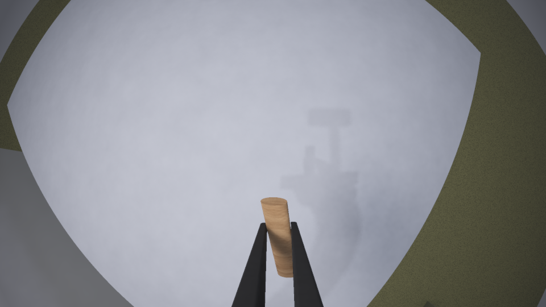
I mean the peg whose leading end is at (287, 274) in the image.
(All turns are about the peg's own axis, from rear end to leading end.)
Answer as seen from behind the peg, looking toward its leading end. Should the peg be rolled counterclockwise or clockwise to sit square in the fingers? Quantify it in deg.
Counterclockwise, 12°
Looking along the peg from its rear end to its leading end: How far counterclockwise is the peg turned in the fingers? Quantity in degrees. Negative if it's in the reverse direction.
-12
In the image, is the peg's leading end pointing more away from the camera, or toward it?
Away
